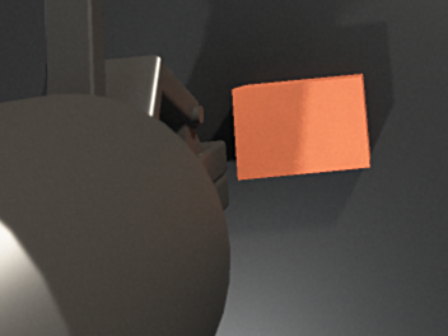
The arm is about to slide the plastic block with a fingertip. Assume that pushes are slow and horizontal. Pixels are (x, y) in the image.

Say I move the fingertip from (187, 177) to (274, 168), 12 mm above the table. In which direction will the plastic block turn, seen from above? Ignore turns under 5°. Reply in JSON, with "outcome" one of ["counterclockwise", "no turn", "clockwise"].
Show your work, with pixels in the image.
In the image, it goes mostly right.
The center of mass is at (304, 123).
The push's line passes below the center of mass.
Pushing right, below the center of mass, turns it counterclockwise.
Answer: {"outcome": "counterclockwise"}
